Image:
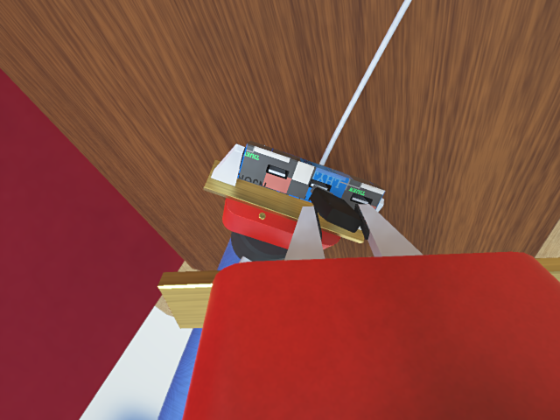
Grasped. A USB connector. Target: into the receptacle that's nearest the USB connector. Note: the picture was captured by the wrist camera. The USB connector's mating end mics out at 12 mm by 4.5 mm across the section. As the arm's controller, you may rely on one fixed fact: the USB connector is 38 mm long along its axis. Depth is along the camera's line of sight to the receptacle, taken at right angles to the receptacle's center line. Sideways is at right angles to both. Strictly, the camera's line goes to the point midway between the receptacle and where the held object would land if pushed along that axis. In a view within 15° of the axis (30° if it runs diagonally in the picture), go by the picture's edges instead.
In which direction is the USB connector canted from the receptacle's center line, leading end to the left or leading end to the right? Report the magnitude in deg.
6 deg left
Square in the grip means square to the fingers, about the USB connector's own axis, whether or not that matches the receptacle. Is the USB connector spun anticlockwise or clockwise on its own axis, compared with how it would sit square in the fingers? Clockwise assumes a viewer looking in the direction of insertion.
clockwise
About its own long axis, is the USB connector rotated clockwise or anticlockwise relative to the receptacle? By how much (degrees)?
8 deg clockwise
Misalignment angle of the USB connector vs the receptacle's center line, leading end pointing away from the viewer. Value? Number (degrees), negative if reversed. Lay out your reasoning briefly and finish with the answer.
If it were straight, the USB connector would be seen about 18° from end-on
It's seen about 24° from end-on
Its back end leans 24 - 18 = 6° away from the viewer, so its leading end points toward the viewer
=> -6
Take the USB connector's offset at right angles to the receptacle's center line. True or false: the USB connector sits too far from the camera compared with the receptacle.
True
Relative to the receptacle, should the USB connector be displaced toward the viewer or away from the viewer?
Toward the viewer
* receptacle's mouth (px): [320, 186]
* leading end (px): [321, 192]
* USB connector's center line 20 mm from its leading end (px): [331, 205]
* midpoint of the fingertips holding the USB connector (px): [335, 208]
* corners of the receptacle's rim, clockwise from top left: [311, 178], [332, 185], [328, 193], [308, 186]
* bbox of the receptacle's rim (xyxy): [308, 178, 332, 193]
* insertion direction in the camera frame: [0.03, -0.36, 0.93]
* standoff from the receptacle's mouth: 4.8 mm
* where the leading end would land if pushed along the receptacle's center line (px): [320, 189]
